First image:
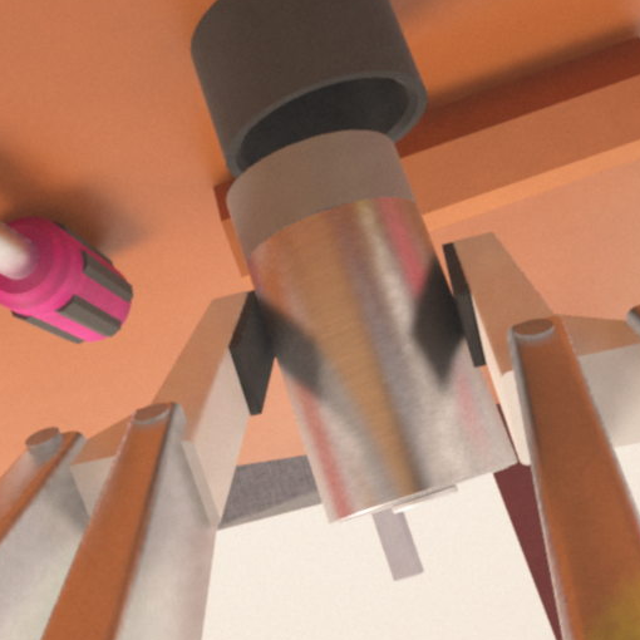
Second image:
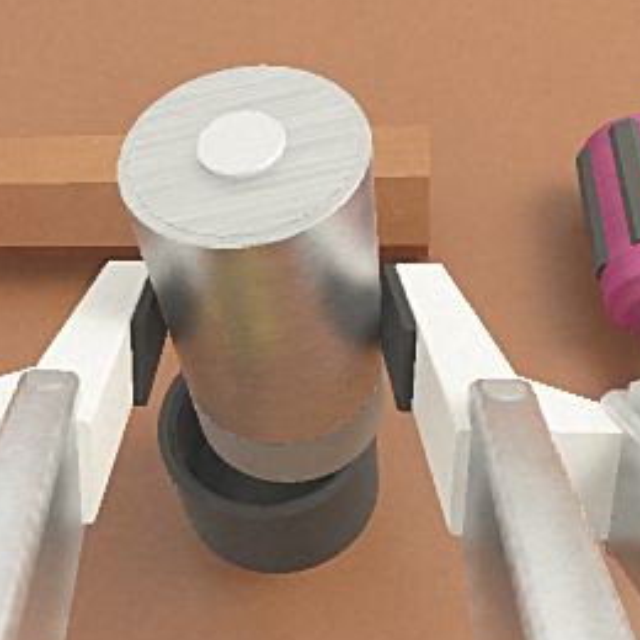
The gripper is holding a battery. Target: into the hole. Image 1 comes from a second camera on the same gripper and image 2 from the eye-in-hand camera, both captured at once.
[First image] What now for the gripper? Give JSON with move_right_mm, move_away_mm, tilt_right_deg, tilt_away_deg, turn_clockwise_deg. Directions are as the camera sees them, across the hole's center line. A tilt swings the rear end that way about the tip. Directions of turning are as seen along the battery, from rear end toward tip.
{"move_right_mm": 5.6, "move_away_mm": 0.1, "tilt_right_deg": 0, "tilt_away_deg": 0, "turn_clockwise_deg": 0}
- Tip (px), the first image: [310, 176]
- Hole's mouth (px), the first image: [327, 134]
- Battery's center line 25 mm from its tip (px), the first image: [353, 298]
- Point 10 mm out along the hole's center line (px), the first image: [344, 180]
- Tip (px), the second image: [290, 398]
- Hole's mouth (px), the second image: [264, 417]
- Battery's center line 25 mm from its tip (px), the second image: [274, 314]
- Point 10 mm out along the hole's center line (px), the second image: [256, 388]
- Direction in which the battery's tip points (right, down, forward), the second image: [0.18, 0.61, 0.77]
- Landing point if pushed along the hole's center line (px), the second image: [294, 418]
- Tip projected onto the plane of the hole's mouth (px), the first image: [299, 144]

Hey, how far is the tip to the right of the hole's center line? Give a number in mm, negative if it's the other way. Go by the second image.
+5

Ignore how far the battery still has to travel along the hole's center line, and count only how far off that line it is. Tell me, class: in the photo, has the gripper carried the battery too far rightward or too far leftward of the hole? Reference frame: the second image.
It has carried it too far rightward.
